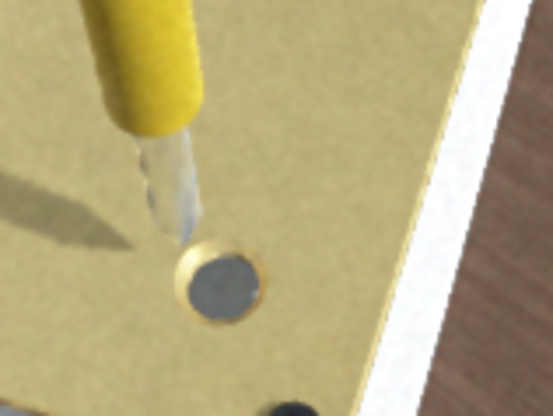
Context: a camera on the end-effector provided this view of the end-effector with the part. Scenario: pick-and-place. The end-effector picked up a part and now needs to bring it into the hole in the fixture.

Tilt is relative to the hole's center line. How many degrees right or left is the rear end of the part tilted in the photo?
3° right.
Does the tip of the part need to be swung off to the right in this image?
Yes.
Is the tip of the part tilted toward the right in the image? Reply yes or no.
no
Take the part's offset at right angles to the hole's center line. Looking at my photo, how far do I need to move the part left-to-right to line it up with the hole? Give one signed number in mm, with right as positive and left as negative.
+3 mm
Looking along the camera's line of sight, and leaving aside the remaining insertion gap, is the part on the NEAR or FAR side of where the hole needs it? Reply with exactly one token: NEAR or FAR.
FAR
